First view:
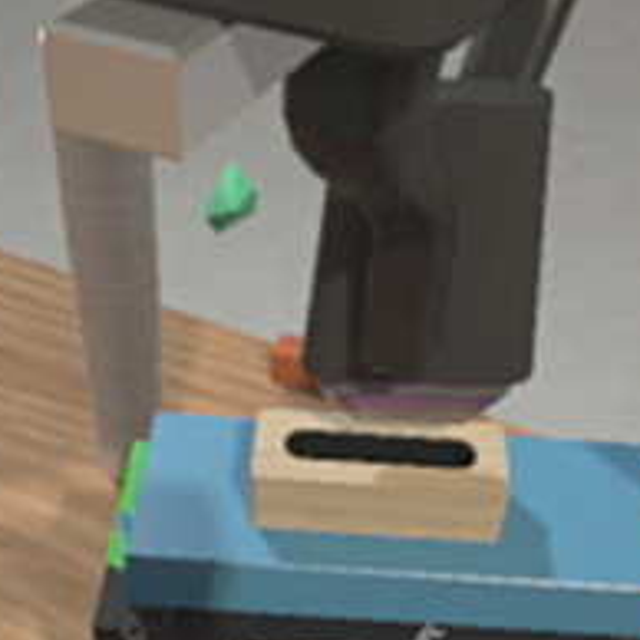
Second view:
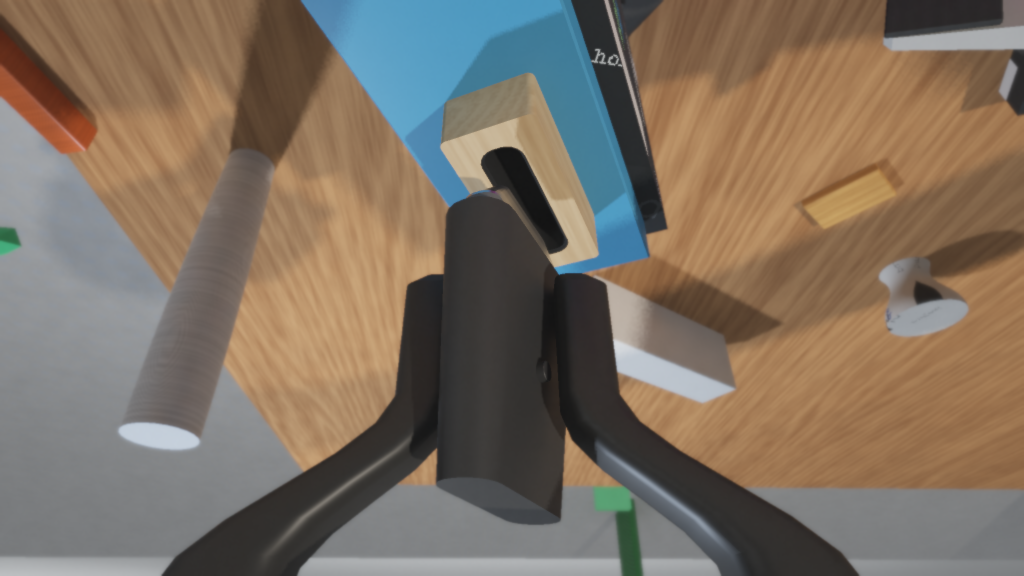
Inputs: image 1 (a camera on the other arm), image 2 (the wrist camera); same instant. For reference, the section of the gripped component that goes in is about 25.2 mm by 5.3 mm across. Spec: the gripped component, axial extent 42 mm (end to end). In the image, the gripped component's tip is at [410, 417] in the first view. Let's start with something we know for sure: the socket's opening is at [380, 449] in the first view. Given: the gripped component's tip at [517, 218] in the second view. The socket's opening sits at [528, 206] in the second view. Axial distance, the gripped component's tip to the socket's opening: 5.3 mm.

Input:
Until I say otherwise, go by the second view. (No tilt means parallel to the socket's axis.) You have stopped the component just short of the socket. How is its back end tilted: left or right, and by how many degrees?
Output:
Left, 3°

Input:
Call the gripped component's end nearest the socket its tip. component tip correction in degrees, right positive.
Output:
-3

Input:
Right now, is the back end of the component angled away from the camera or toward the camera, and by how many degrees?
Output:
Away from the camera, 2 degrees

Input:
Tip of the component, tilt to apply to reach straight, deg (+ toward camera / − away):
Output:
-2°

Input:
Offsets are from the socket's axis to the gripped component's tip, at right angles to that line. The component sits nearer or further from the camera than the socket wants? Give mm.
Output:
Nearer, 3.2 mm.

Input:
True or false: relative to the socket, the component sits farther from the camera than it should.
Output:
False

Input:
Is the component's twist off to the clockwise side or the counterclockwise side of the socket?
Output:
counterclockwise

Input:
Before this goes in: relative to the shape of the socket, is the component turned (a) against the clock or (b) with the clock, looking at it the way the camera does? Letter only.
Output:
a

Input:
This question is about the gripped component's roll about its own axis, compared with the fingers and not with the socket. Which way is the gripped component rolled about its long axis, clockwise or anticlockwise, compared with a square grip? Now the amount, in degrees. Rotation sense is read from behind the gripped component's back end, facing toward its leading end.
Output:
25° anticlockwise
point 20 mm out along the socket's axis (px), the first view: [395, 324]
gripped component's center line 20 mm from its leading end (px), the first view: [426, 280]
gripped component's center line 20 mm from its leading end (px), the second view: [511, 333]
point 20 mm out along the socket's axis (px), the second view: [531, 310]
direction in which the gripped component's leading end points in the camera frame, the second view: [0.05, -0.84, 0.53]
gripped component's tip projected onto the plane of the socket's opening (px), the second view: [516, 193]
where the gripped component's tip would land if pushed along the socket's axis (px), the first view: [406, 448]
